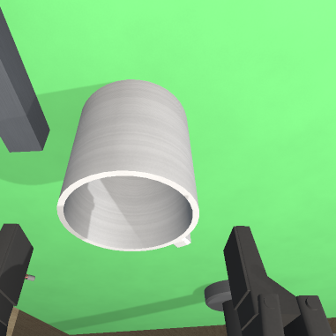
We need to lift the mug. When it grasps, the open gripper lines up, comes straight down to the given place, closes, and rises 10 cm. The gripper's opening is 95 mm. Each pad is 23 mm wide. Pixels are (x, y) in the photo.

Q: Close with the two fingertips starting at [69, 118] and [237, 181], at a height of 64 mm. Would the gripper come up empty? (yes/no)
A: yes
